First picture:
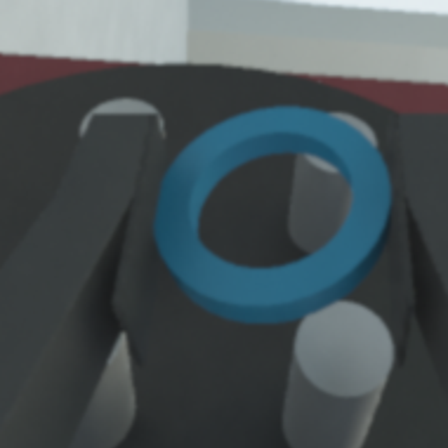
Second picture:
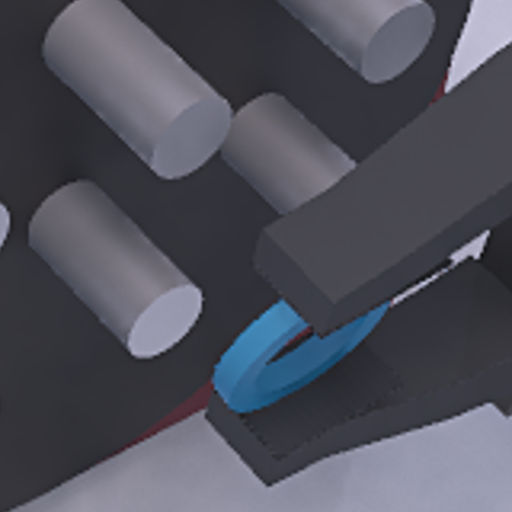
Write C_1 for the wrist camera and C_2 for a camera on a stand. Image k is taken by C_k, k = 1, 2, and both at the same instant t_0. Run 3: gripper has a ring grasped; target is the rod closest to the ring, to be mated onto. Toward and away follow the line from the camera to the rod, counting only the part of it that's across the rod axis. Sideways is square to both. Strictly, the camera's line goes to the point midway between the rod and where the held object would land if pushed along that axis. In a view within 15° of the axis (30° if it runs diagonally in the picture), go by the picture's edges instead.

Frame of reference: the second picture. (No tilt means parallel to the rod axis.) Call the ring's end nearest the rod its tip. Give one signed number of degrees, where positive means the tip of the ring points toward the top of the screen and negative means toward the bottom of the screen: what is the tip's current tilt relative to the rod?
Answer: 7.3

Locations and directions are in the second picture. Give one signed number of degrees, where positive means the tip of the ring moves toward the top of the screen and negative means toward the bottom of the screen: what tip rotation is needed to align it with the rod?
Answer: -7.3

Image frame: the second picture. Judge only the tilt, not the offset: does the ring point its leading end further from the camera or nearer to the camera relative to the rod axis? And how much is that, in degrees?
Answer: Nearer, 10.5 deg

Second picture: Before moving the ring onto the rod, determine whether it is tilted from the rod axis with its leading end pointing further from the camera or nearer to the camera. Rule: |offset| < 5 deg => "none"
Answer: Nearer

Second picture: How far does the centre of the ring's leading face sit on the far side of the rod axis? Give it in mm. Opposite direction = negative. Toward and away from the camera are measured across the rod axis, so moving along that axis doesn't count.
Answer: +10.9
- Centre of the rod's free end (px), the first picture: (344, 347)
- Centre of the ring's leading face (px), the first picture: (276, 215)
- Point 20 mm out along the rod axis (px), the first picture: (358, 293)
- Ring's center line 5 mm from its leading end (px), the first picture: (271, 196)
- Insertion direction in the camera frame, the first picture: [-0.10, 0.73, 0.68]
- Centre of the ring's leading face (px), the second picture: (294, 325)
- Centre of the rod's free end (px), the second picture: (192, 138)
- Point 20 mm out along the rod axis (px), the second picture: (259, 202)
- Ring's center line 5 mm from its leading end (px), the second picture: (310, 346)
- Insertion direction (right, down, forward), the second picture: [-0.58, -0.61, 0.54]
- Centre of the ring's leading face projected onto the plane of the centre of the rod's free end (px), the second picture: (171, 203)
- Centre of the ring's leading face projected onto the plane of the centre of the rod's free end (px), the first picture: (263, 328)
